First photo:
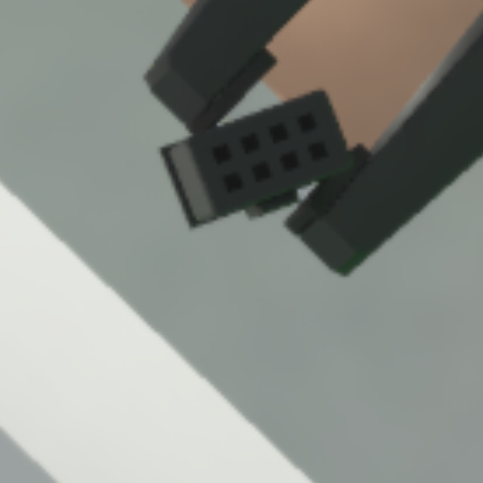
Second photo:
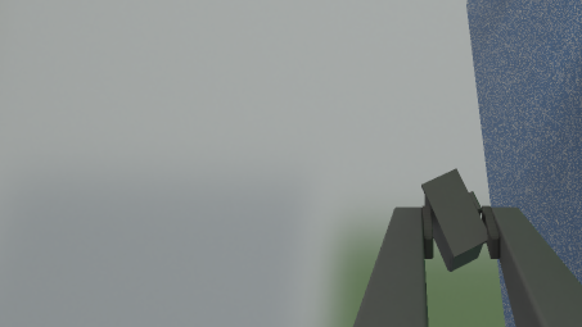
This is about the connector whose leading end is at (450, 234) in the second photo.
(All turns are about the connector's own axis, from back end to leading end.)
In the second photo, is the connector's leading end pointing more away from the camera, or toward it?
away
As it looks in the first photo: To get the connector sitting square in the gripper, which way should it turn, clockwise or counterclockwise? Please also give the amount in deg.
counterclockwise, 24.1 deg
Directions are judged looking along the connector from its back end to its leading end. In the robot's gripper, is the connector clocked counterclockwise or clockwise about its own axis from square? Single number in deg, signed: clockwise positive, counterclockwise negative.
-24.1
